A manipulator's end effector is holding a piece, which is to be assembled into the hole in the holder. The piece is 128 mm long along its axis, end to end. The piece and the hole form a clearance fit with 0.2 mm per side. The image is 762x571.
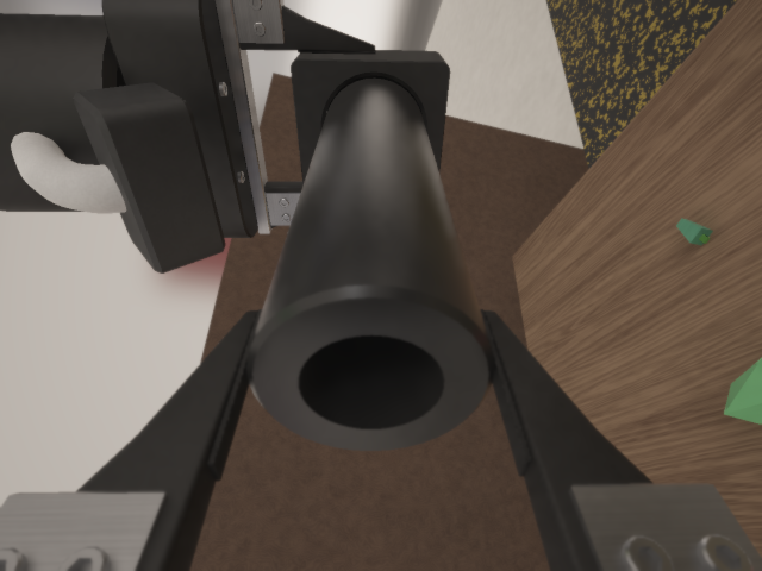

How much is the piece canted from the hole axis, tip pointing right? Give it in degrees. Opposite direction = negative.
0.2

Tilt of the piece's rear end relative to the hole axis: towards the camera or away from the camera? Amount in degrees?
0.1 deg away
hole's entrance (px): [374, 131]
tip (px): [374, 132]
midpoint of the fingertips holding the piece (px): [372, 317]
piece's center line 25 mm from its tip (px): [374, 155]
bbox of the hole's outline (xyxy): [324, 76, 423, 178]
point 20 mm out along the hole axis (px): [374, 148]
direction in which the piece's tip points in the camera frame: [-0.02, -0.62, 0.78]
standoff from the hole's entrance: 1.8 mm
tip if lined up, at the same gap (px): [374, 132]
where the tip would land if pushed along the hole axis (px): [374, 131]
